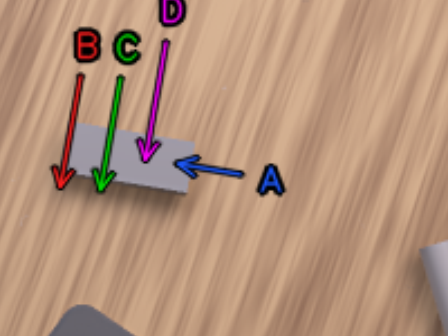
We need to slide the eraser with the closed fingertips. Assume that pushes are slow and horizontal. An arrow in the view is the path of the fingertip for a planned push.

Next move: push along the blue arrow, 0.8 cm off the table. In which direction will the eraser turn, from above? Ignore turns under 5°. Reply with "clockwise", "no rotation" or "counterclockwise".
no rotation
